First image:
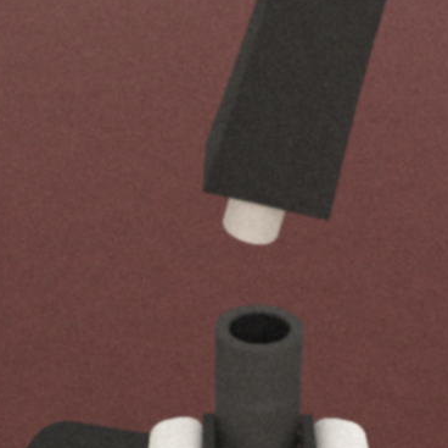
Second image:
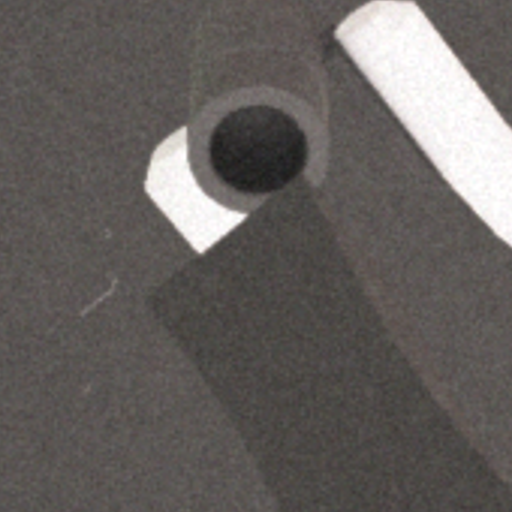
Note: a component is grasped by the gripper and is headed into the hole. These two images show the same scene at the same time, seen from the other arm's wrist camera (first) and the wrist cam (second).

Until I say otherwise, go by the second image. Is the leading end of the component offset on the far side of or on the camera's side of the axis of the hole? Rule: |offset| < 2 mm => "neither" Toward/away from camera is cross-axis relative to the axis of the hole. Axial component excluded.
Far side

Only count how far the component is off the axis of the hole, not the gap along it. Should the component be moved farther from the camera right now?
No

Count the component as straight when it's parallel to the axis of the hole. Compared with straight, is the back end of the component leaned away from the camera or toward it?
Toward the camera
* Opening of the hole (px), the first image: [259, 327]
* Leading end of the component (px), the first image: [249, 229]
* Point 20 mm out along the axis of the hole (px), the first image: [262, 199]
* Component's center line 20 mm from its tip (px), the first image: [291, 91]
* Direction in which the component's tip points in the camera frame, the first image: [-0.23, 0.83, 0.50]
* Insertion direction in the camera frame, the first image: [0.01, 0.88, 0.47]
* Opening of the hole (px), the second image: [257, 151]
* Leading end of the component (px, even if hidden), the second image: [255, 264]
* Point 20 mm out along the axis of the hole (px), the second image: [256, 256]
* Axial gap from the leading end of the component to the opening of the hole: 16.4 mm
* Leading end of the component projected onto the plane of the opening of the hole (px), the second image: [256, 178]
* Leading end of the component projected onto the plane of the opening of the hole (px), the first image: [248, 334]
